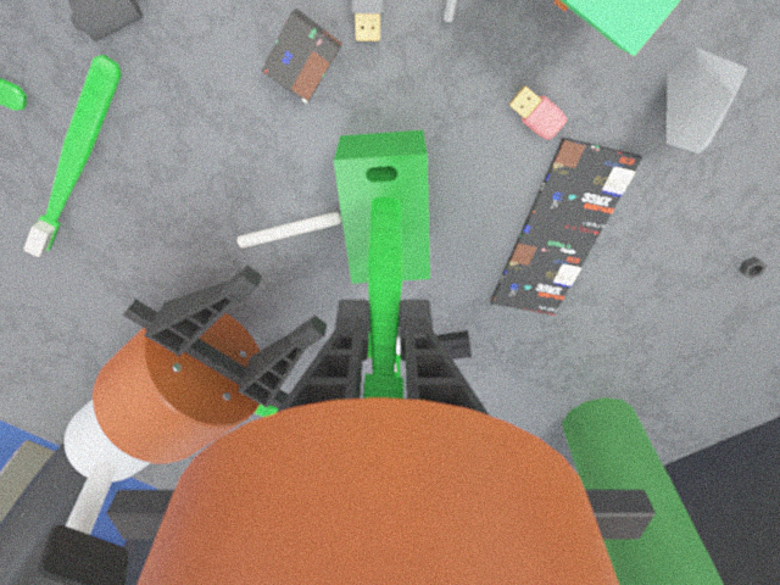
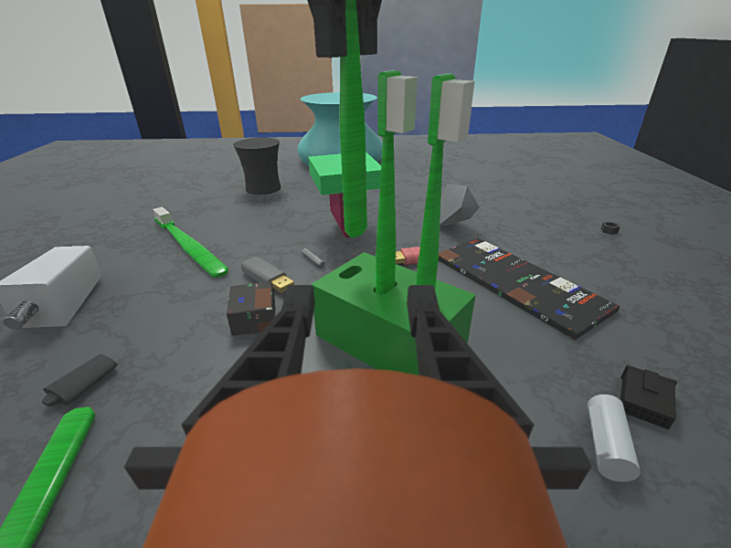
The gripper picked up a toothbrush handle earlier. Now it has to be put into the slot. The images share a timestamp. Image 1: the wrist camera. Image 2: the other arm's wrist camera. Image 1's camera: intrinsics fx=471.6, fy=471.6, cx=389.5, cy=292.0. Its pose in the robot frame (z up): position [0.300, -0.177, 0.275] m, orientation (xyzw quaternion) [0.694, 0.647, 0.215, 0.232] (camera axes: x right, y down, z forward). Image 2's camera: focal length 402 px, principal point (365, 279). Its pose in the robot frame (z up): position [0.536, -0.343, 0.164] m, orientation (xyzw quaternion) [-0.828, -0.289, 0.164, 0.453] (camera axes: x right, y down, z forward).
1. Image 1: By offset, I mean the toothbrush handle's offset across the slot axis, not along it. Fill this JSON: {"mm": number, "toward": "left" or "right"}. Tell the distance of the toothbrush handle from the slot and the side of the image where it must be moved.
{"mm": 2.7, "toward": "left"}
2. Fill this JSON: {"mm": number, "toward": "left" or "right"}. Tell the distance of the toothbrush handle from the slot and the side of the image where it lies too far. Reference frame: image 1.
{"mm": 2.7, "toward": "right"}
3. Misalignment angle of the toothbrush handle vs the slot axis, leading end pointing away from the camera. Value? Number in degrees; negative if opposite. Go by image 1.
+1
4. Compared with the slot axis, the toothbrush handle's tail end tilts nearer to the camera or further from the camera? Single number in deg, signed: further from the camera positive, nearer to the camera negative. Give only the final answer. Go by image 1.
-1
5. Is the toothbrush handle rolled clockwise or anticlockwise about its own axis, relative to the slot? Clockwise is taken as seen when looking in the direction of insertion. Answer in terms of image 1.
Clockwise
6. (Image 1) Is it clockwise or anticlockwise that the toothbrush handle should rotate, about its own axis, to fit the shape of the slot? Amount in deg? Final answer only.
Anticlockwise, 12°
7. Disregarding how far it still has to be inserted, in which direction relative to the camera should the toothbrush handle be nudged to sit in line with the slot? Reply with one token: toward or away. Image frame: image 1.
toward
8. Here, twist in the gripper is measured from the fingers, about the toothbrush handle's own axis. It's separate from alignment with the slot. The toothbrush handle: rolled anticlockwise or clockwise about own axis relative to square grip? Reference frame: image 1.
Clockwise
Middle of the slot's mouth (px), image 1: (381, 174)
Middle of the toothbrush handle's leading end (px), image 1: (386, 200)
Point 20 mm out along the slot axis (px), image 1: (381, 190)
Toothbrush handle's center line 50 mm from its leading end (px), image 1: (385, 253)
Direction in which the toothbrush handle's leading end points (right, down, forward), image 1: [0.00, -0.59, 0.81]
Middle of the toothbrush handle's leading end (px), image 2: (356, 235)
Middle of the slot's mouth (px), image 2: (350, 272)
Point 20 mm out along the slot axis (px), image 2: (349, 242)
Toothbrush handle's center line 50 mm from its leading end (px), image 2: (353, 144)
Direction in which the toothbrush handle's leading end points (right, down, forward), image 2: [0.02, 0.85, 0.53]
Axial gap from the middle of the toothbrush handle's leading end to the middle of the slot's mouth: 24.8 mm
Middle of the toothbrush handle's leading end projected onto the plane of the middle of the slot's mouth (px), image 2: (357, 272)
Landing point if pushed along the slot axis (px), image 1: (386, 180)
